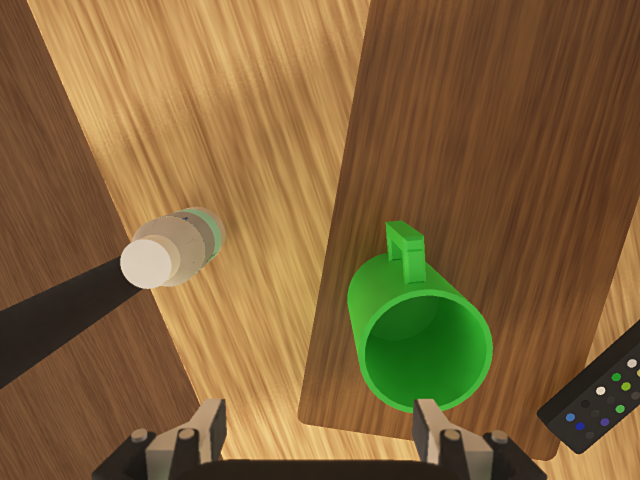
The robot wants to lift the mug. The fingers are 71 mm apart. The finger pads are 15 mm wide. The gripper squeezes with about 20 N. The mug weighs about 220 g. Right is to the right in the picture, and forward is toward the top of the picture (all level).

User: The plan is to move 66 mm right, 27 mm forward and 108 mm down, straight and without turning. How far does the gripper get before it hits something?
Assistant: About 89 mm

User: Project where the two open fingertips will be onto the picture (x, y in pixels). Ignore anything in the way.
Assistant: (367, 272) and (479, 272)

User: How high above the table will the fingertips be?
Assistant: 62 mm

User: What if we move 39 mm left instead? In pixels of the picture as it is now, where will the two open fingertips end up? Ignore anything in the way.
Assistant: (124, 416) and (310, 417)

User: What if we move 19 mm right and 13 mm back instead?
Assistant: (276, 445) and (459, 446)
